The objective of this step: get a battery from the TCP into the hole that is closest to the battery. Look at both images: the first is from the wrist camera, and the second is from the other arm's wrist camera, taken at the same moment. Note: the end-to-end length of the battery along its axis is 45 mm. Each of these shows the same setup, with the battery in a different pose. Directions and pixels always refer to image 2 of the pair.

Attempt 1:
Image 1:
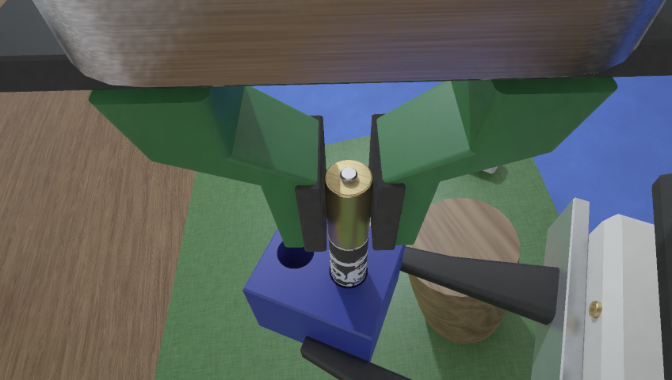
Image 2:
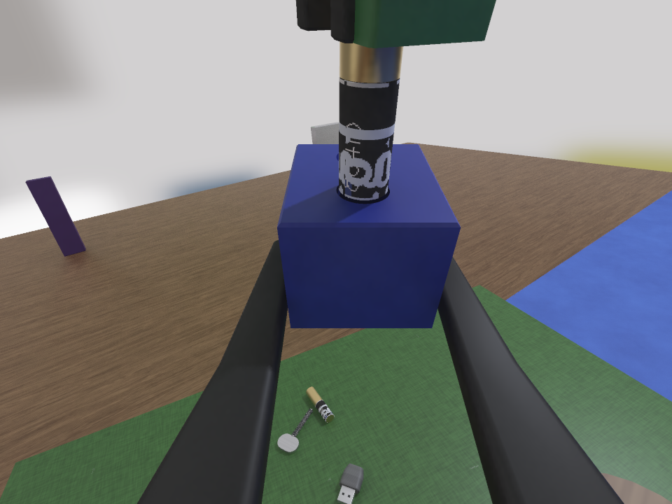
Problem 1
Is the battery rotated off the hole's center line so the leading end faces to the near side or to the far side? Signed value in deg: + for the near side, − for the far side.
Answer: 0

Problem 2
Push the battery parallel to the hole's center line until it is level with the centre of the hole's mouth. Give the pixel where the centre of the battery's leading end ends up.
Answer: (363, 190)

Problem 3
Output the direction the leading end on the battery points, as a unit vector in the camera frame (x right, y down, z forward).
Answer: [0.00, 0.78, 0.63]

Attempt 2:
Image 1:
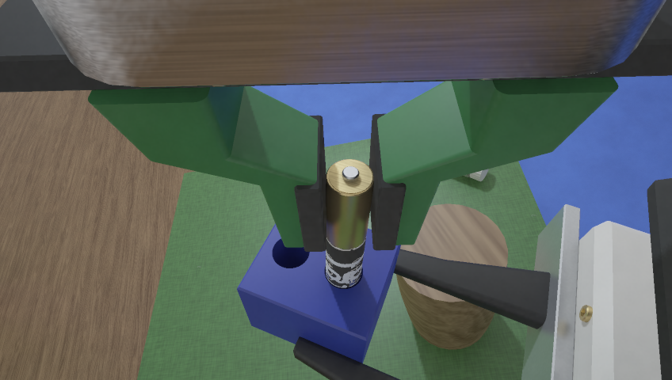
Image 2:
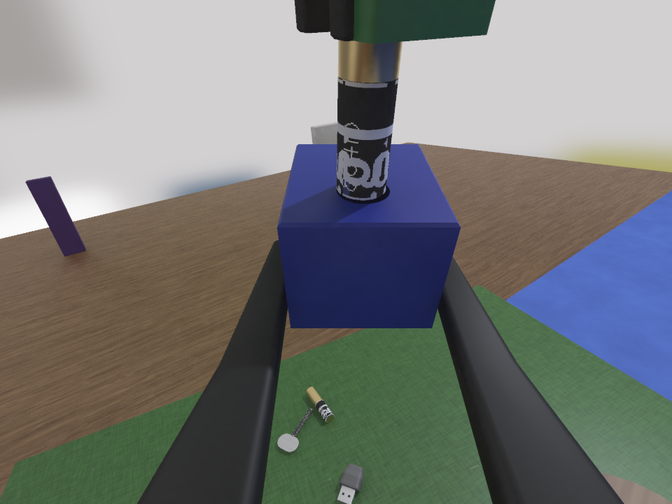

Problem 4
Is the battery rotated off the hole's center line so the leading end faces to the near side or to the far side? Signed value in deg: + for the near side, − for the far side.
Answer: 0

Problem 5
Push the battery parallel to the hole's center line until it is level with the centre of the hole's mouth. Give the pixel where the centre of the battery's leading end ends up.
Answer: (361, 190)

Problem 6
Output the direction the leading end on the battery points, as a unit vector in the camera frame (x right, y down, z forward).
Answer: [-0.01, 0.77, 0.63]

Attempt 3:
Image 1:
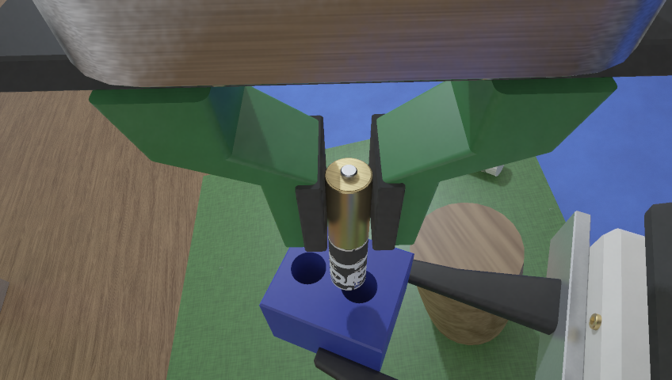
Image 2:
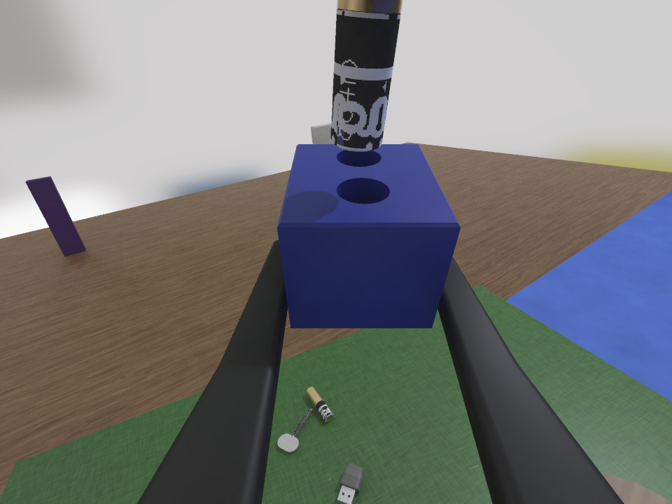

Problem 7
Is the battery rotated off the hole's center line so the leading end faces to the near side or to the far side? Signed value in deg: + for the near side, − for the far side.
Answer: 0

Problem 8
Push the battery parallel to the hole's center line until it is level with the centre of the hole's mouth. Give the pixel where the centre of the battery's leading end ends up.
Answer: (354, 183)

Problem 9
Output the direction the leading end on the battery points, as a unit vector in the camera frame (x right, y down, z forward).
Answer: [-0.06, 0.78, 0.63]

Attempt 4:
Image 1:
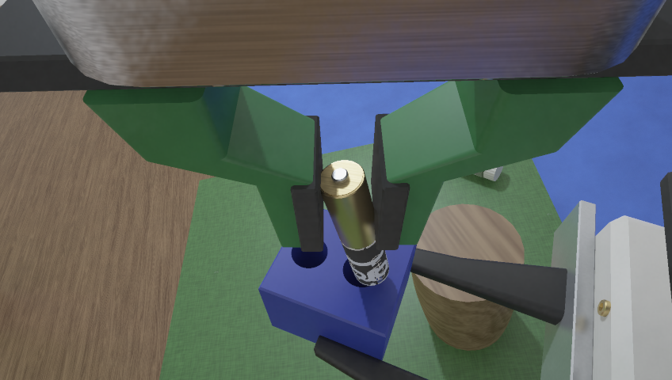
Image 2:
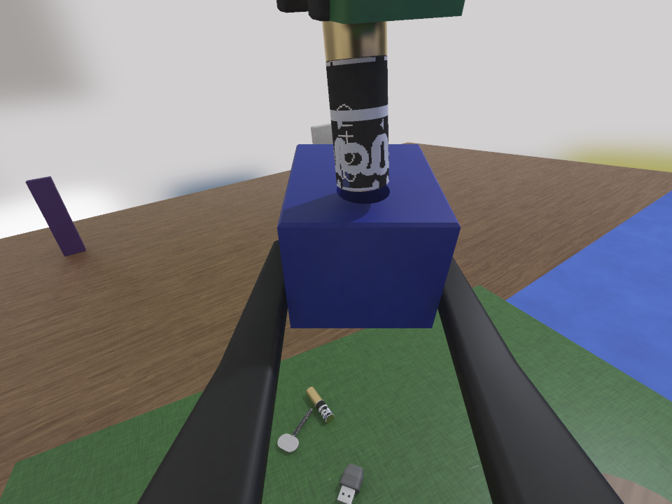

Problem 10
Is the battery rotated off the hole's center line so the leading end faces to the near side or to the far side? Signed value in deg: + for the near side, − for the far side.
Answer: 10

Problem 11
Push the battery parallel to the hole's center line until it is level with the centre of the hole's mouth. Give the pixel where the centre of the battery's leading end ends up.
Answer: (361, 197)

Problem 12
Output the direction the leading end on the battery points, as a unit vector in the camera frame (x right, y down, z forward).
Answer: [0.09, 0.87, 0.48]
